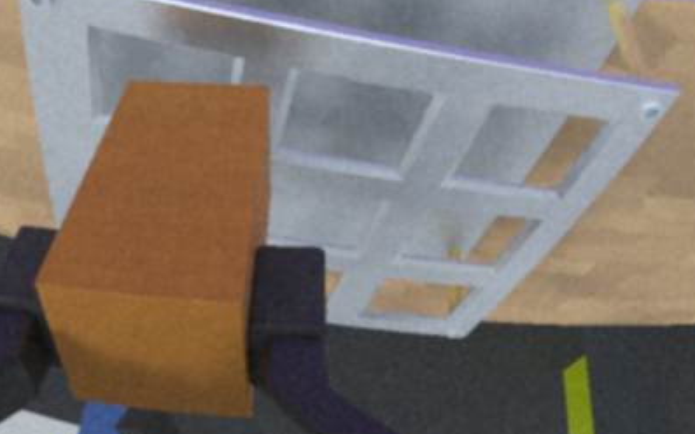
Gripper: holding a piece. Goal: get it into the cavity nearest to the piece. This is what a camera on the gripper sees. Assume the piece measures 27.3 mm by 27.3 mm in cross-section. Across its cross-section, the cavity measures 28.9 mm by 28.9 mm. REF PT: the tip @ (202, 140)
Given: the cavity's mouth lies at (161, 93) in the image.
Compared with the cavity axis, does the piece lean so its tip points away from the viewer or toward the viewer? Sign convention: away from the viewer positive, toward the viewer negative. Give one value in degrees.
18
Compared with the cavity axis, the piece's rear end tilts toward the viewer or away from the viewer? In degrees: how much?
Toward, 18 degrees
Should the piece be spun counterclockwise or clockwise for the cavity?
Clockwise
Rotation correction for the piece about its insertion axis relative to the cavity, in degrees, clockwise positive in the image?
+11
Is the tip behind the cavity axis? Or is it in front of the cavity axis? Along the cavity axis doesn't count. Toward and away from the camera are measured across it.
In front
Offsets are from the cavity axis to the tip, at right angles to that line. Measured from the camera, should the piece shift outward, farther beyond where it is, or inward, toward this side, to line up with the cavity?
Outward
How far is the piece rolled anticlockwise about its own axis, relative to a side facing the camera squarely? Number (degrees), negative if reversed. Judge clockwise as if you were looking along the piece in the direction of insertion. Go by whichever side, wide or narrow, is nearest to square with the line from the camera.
15
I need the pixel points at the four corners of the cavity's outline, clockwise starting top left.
(96, 33), (233, 62), (220, 144), (100, 118)
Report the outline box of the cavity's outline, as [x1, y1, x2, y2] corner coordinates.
[96, 33, 233, 144]
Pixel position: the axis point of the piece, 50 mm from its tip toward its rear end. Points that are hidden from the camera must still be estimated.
(155, 331)
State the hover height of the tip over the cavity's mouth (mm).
12.7 mm
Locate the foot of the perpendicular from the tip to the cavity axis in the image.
(147, 138)
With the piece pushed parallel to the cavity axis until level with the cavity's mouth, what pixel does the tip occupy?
(213, 93)
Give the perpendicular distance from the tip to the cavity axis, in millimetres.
11.9 mm
